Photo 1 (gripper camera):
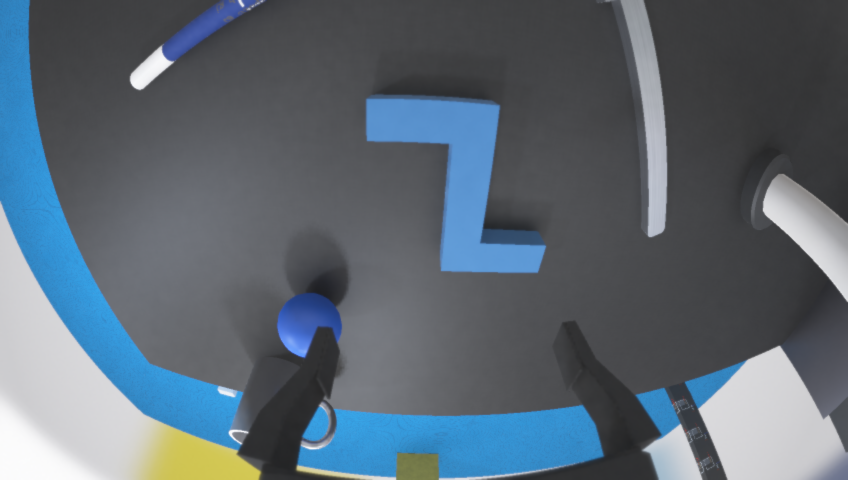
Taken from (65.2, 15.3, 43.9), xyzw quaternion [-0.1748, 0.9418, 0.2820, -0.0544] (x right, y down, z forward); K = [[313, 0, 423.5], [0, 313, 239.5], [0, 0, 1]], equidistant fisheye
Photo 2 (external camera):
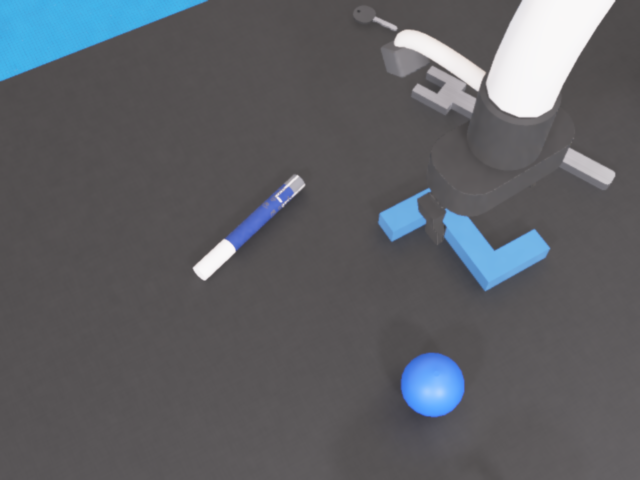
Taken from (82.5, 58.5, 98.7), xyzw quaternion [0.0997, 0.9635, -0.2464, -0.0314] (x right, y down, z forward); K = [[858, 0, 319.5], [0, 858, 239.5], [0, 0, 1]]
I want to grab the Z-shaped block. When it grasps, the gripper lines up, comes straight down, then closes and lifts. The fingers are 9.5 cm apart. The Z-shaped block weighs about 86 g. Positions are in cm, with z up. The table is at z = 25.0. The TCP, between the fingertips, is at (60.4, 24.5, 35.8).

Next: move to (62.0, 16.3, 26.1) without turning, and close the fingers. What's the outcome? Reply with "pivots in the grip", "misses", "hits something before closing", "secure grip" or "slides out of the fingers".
hits something before closing
